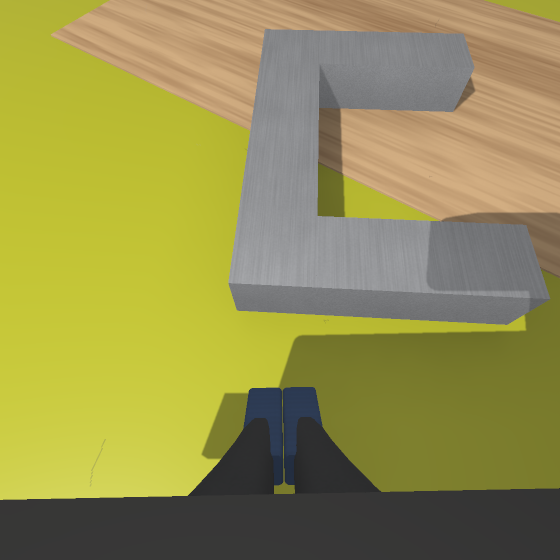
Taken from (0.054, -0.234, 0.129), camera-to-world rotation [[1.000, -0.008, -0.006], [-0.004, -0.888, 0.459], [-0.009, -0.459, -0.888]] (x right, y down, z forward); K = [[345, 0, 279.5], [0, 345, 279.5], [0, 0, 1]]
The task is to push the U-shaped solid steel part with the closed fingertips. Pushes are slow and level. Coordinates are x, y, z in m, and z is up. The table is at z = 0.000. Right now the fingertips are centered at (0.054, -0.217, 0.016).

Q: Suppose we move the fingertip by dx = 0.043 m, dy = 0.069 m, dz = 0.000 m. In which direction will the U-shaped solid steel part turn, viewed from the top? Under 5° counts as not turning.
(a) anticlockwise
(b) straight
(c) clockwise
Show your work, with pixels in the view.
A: The push goes from (282, 400) to (388, 220).
In the view, it goes mostly up.
The center of mass is at (340, 151). Projected to the push's height, it's at (341, 146).
The push's line passes right of the center of mass.
Pushing up, right of the center of mass, turns it counterclockwise.
Answer: a
